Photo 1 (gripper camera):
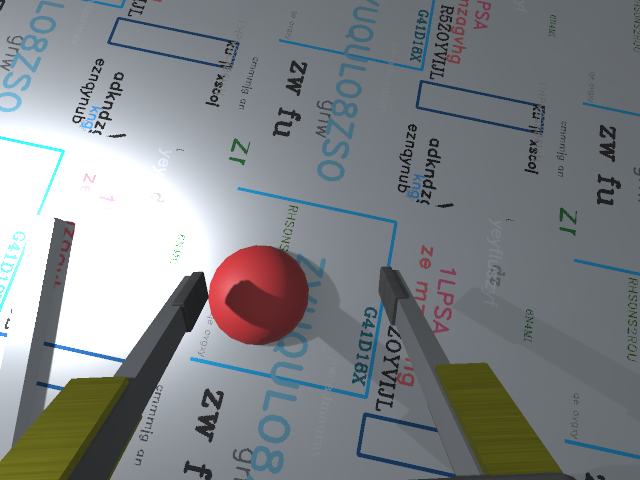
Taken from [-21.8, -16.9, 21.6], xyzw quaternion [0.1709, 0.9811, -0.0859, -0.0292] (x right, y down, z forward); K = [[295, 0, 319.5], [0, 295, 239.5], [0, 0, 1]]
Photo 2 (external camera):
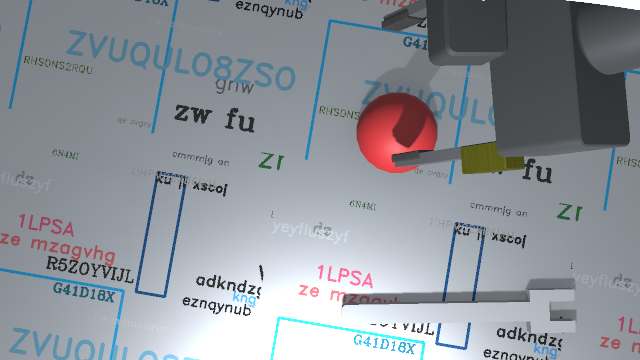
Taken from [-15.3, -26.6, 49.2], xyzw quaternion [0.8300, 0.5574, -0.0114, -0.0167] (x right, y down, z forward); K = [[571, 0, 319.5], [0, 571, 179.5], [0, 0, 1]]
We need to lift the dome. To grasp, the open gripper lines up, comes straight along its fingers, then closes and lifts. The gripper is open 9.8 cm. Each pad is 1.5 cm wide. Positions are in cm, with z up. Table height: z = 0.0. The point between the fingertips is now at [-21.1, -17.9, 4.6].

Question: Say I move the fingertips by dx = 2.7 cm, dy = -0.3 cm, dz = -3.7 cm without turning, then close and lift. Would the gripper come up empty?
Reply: No.
